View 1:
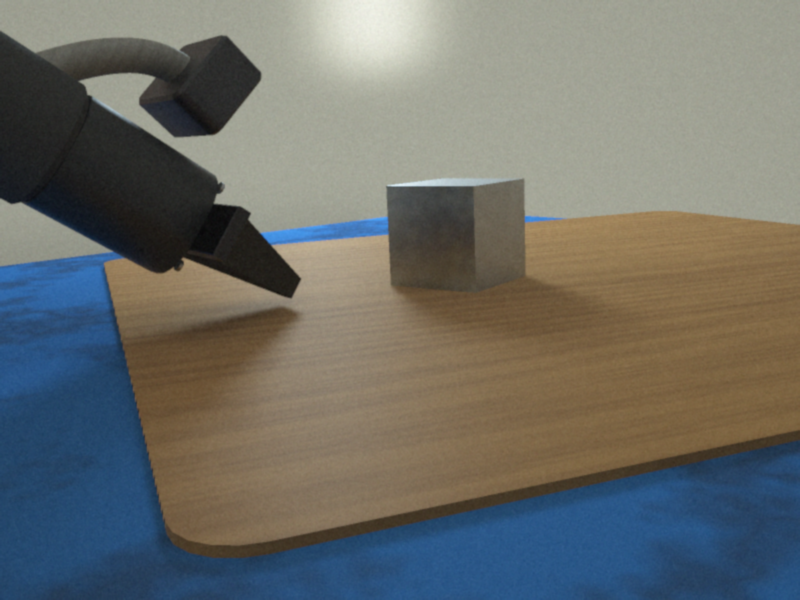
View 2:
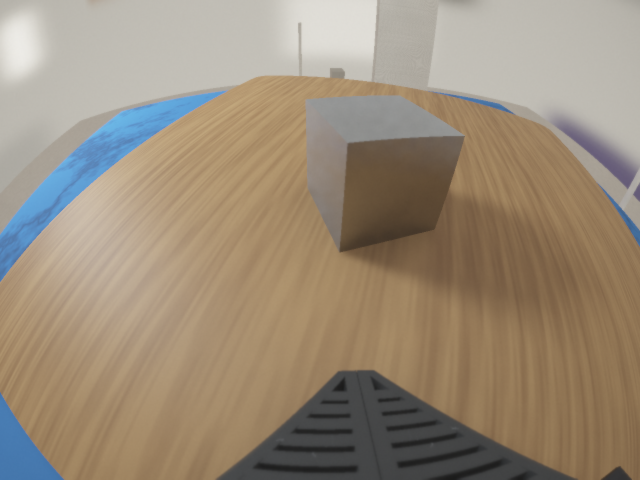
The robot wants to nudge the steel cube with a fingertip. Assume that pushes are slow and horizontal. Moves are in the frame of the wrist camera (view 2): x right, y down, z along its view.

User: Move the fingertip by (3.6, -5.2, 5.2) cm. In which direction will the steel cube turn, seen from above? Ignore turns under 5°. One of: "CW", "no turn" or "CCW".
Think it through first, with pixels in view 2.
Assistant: The push goes from (354, 384) to (420, 214).
In view 2, it goes mostly up.
The center of mass is at (374, 164). Projected to the push's height, it's at (370, 194).
The push's line passes right of the center of mass.
Pushing up, right of the center of mass, turns it counterclockwise.
Answer: CCW
